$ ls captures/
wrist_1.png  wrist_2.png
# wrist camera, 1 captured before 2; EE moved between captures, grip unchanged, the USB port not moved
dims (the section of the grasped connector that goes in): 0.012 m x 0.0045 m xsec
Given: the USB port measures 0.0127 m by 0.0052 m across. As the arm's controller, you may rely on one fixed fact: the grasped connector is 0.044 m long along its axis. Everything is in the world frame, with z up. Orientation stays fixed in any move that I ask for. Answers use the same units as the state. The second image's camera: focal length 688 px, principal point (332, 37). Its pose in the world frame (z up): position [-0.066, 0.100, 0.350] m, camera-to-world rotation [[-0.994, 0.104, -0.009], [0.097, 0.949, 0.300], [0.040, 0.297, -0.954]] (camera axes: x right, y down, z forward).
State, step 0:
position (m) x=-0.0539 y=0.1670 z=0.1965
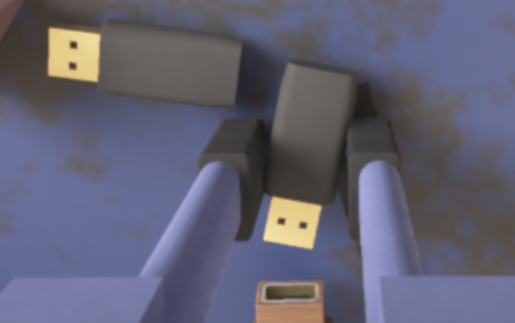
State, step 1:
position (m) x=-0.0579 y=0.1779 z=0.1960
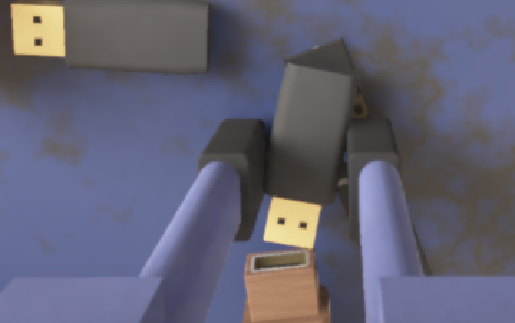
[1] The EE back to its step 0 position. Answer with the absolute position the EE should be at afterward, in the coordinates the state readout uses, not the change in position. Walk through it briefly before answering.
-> Now at x=-0.0579 y=0.1779 z=0.1960
Move by x=0.0040 y=-0.0109 z=0.0005
x: -0.0579 + 0.0040 = -0.0539
y: 0.1779 - 0.0109 = 0.1670
z: 0.1960 + 0.0005 = 0.1965
Answer: x=-0.0539 y=0.1670 z=0.1965
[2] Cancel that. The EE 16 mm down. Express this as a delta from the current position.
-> x=0.0000 y=0.0000 z=-0.0160
